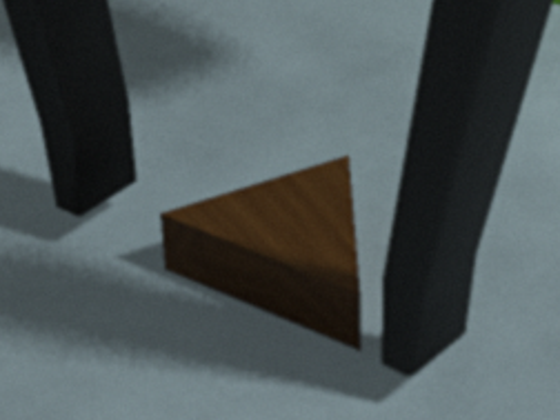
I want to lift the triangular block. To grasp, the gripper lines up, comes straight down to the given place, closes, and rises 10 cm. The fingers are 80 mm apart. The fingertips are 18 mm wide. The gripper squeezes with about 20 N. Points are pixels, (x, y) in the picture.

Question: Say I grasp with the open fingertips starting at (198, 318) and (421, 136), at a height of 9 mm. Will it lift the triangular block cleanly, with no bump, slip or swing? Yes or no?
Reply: Yes
